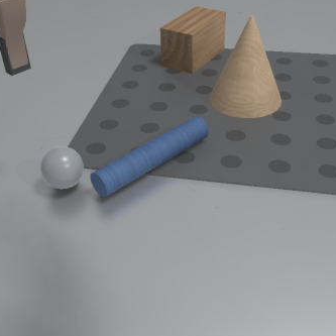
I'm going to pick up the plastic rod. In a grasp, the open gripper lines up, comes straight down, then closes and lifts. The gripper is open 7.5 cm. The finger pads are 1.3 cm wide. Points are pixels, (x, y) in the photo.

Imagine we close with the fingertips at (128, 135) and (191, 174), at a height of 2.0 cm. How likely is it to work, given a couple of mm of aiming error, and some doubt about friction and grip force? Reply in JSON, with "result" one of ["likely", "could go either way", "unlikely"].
{"result": "unlikely"}
